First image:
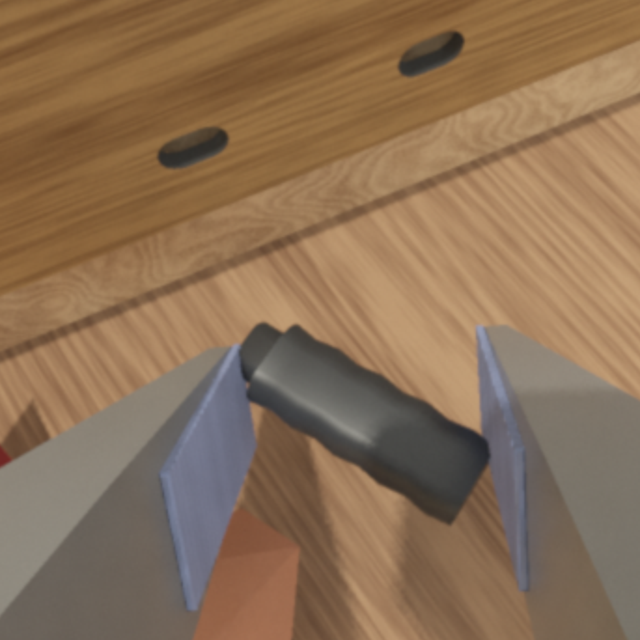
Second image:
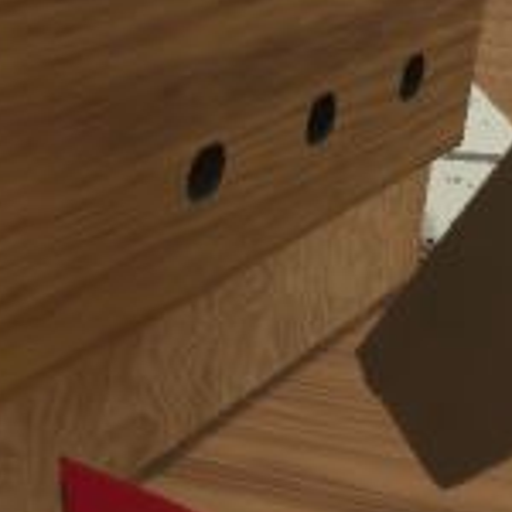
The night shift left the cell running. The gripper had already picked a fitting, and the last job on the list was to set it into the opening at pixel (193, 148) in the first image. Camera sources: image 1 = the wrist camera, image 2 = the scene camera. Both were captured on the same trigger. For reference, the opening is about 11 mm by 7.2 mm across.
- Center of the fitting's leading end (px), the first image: (247, 346)
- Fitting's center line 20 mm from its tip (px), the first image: (353, 412)
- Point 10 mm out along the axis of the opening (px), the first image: (214, 202)
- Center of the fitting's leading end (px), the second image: (373, 366)
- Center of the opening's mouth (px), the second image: (206, 172)
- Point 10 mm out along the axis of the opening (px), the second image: (284, 188)
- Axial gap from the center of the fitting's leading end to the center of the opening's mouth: 25.0 mm
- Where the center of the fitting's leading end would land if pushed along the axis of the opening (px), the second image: (175, 315)
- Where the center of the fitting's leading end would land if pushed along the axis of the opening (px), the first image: (199, 218)
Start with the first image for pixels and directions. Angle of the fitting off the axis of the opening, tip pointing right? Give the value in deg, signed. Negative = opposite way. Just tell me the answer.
-34.2
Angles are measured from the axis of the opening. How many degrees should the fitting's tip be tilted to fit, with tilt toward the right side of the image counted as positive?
34.2°
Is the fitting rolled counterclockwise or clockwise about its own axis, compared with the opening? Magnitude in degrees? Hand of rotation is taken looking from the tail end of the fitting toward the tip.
0.0 degrees
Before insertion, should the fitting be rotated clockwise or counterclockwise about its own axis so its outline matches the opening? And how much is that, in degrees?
0.0 degrees
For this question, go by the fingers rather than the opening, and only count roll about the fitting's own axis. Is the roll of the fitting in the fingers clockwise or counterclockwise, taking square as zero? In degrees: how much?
0.7 degrees clockwise
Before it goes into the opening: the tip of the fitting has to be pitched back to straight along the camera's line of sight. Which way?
Toward the lens
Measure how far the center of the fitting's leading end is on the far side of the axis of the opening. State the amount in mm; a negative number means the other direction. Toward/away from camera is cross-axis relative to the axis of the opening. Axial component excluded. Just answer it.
+18.0
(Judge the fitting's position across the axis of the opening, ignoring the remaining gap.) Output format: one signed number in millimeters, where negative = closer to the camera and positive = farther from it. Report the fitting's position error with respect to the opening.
18.0
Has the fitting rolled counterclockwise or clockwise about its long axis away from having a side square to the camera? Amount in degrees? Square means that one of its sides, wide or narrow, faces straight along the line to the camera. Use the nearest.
9.4 degrees clockwise
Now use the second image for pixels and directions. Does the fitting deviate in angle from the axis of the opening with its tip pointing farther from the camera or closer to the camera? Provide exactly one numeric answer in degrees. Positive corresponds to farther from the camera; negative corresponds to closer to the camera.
-33.1
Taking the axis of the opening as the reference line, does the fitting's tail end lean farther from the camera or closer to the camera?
Farther
